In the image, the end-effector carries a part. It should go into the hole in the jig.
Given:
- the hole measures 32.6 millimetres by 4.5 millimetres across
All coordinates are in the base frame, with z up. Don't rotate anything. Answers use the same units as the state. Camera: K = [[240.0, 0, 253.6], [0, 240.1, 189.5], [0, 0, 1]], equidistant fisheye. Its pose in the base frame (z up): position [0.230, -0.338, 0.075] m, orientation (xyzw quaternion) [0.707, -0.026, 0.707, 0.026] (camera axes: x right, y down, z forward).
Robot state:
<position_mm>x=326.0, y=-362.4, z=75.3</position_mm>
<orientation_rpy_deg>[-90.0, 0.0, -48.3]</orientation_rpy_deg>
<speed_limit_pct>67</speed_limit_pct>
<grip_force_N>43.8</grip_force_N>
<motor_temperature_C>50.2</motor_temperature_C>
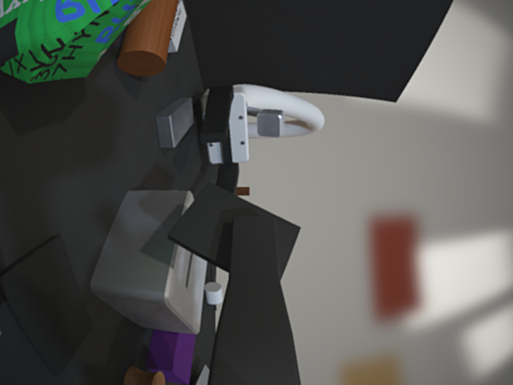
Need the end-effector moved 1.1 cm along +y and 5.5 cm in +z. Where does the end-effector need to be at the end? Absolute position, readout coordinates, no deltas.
x=326.0, y=-351.4, z=130.3
